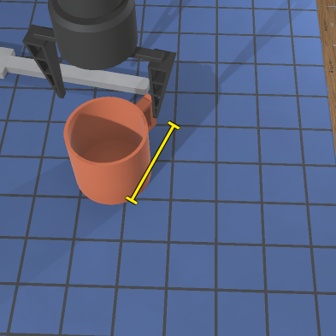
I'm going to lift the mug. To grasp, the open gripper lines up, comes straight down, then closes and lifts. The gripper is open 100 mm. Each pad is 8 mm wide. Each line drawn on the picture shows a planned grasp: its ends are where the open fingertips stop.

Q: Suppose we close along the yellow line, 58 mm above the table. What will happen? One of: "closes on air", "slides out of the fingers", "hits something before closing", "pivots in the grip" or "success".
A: closes on air
